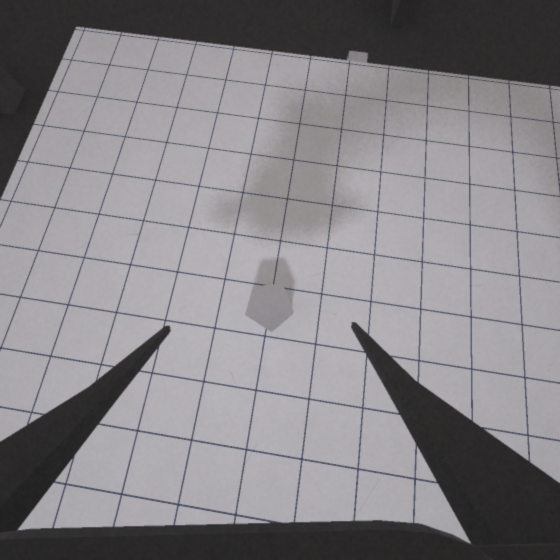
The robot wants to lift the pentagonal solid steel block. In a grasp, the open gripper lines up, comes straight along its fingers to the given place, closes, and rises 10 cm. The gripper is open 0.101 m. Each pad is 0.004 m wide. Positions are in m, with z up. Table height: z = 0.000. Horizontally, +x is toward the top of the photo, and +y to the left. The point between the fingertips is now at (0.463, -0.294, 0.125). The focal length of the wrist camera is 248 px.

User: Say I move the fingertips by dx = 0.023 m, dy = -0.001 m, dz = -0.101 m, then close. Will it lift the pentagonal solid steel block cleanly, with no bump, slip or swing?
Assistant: Yes

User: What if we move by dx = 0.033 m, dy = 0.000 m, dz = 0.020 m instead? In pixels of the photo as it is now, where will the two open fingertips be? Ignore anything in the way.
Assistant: (159, 261) and (358, 257)

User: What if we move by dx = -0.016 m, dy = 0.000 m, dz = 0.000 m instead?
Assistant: (167, 358) and (353, 354)
